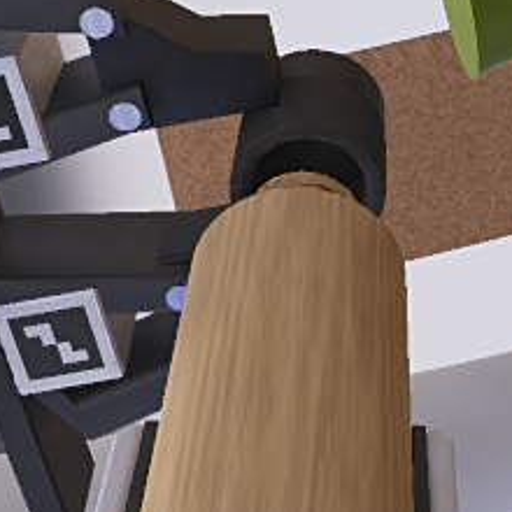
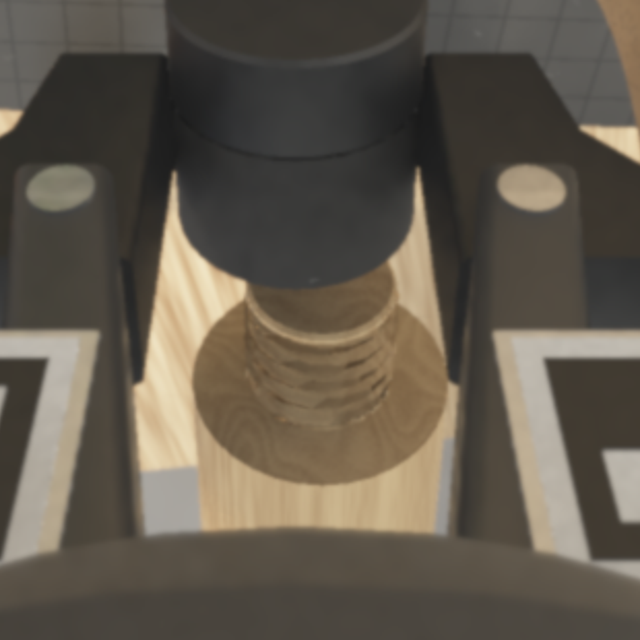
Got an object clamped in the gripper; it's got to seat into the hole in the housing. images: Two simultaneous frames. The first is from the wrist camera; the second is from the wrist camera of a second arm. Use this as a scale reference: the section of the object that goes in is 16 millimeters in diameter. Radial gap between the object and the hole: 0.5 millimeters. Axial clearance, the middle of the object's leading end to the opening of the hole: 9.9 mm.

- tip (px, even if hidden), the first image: [304, 217]
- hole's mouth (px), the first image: [307, 193]
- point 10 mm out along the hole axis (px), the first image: [303, 234]
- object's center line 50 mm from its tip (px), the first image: [280, 500]
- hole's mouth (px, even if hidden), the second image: [296, 206]
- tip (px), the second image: [321, 279]
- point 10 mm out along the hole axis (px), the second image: [296, 283]
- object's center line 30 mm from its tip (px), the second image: [318, 474]
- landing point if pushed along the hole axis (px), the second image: [322, 202]
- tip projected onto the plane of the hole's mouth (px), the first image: [307, 178]
